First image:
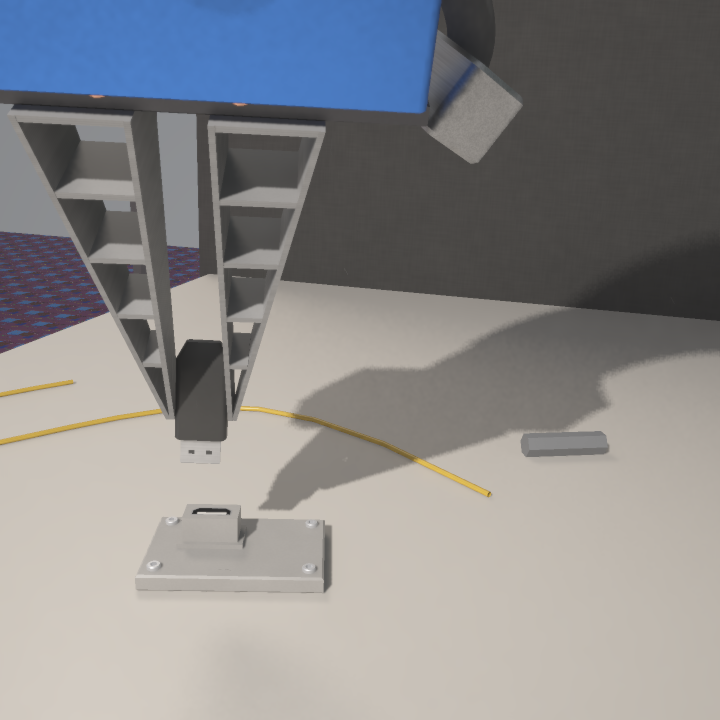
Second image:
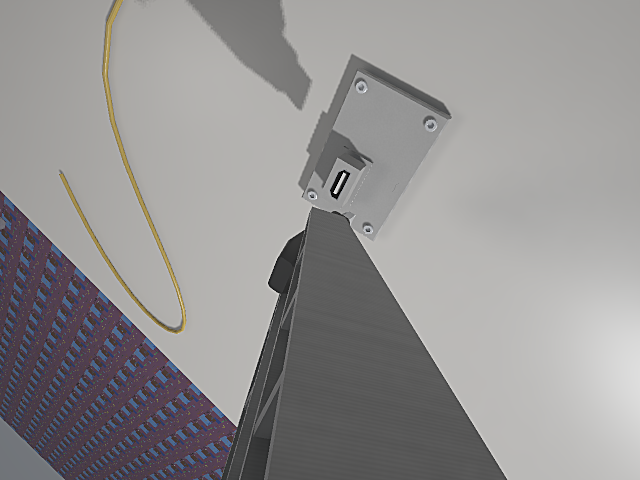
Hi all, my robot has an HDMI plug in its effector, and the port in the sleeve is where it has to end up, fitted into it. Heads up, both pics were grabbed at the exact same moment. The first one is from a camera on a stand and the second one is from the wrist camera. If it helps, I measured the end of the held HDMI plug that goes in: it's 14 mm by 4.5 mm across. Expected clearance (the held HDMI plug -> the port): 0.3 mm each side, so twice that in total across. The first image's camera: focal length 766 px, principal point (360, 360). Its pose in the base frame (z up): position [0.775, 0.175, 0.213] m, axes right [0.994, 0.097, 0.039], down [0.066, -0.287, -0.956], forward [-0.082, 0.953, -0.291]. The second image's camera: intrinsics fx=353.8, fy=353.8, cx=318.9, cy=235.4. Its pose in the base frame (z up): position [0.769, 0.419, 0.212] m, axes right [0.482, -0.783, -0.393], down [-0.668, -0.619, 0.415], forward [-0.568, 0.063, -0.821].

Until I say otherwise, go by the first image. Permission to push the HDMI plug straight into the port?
No. Tilt the HDMI plug's rear end 3 degrees left and 5 degrees toward the camera, pivoting on its tip. Twist it 3 degrees clockwise, as seen from its rear end. Move the HDMI plug 3.7 mm right and 13.6 mm away from the camera. Then guide it straight in.
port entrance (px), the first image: (211, 511)
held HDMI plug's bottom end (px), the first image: (200, 461)
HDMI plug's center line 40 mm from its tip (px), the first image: (203, 352)
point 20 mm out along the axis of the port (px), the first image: (211, 464)
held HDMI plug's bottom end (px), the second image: (343, 226)
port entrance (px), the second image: (338, 184)
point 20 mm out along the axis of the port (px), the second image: (321, 198)
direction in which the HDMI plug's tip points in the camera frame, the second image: [0.46, -0.34, 0.82]
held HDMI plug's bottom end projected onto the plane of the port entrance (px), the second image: (363, 202)
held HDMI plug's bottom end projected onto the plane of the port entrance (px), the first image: (202, 529)
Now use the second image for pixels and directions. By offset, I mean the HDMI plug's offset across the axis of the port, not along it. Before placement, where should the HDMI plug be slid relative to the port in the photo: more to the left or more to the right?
It should be slid more to the left.
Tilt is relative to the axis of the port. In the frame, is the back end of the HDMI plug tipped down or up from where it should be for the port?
up
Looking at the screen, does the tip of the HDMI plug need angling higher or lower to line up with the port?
Higher
